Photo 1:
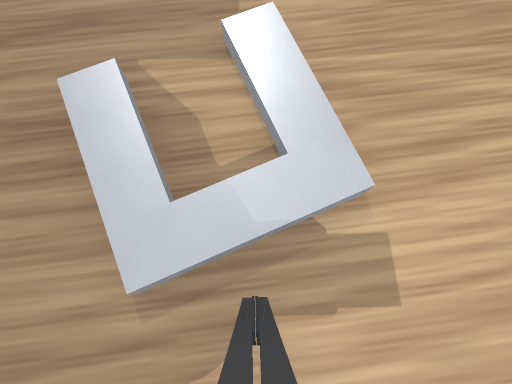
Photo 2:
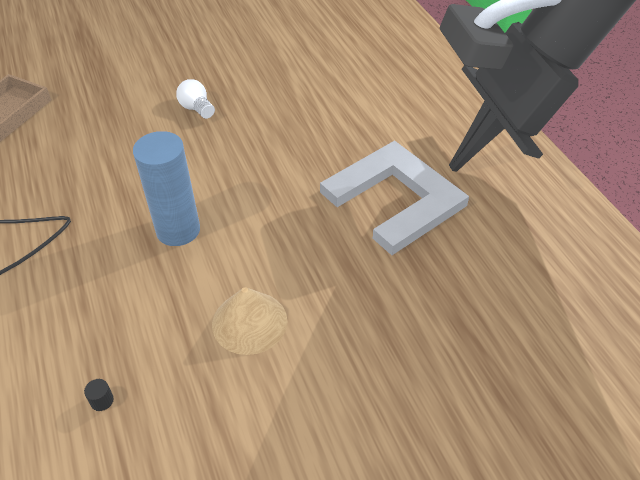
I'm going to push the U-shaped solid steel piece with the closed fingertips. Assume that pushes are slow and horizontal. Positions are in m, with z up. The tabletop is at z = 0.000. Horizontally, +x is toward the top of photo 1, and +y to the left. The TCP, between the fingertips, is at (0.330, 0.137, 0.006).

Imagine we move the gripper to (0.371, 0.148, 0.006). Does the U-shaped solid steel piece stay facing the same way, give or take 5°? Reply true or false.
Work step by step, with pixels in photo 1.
The push goes from (255, 302) to (228, 197).
In photo 1, it goes mostly up.
The center of mass is at (217, 150).
The push's line passes through the center of mass.
Pushing up, through the center of mass, slides it with almost no turn.
Answer: true

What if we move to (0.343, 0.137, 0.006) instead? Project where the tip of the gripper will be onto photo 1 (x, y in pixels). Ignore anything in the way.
(255, 265)

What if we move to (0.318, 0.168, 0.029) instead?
(153, 345)

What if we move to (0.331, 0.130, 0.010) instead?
(276, 298)

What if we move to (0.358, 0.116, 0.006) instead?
(309, 227)
